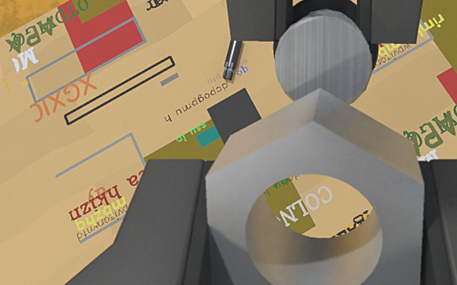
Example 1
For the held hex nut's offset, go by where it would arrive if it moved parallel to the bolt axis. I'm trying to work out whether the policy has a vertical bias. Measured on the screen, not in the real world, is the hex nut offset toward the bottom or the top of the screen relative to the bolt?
Bottom
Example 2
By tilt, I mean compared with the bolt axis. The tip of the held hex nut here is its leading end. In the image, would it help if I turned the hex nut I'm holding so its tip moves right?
No
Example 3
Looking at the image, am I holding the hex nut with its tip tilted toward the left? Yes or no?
No
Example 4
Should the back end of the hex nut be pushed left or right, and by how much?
Right, 2°
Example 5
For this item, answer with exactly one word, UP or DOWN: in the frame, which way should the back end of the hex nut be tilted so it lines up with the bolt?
UP
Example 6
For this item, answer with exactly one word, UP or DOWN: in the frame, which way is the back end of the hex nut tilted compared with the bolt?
DOWN
